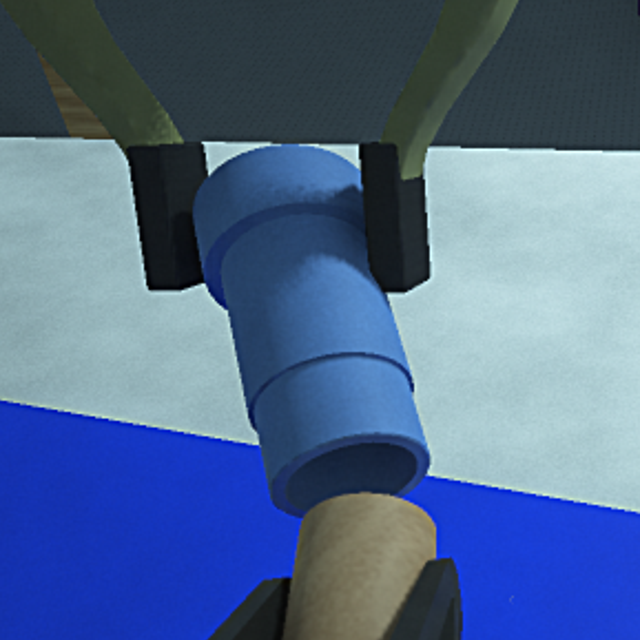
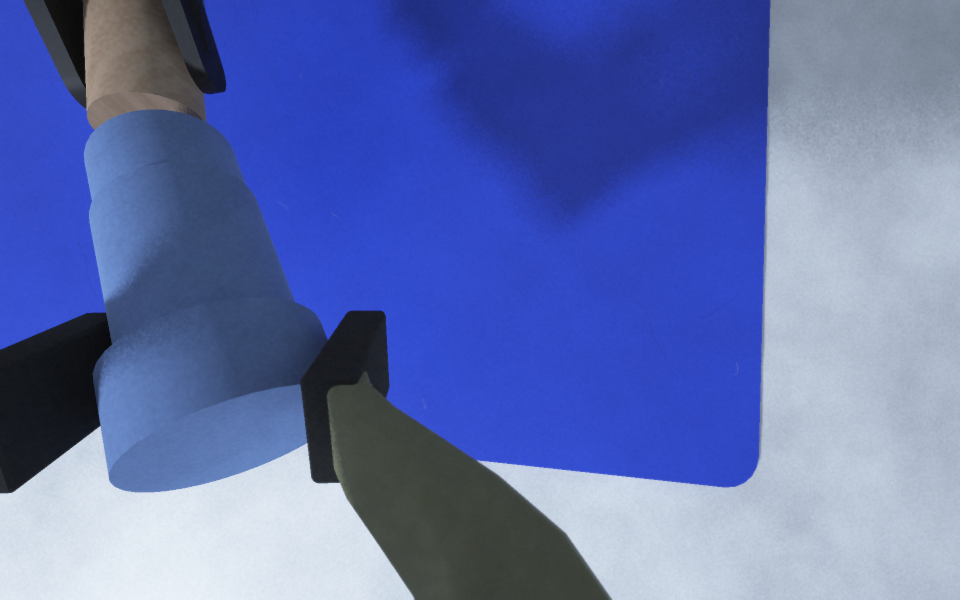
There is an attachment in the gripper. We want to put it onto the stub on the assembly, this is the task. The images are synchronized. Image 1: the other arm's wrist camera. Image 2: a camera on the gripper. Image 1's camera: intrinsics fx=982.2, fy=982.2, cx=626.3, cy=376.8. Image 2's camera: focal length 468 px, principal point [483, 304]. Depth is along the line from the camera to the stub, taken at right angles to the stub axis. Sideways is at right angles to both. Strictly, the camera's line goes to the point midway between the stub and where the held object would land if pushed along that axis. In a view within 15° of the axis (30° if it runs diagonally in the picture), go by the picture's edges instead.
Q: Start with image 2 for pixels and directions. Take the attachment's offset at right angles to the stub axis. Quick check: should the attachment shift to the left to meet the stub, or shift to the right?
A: It should shift to the left.
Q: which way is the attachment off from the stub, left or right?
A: right
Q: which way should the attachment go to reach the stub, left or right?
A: left
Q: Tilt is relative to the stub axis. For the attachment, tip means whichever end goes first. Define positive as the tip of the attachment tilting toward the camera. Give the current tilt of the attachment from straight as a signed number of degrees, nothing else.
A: -17
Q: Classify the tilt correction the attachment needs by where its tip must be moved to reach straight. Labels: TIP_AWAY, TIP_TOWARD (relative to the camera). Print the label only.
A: TIP_TOWARD
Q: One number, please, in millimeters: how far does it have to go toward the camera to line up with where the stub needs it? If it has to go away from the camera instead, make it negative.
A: -2.6 mm
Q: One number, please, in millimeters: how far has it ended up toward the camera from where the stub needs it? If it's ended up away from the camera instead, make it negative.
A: +2.6 mm
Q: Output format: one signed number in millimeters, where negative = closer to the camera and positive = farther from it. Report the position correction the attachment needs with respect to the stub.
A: 2.6
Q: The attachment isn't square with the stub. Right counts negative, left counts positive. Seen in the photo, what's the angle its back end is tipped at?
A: -7°
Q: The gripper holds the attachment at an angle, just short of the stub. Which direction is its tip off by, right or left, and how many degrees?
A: Left, 7 degrees
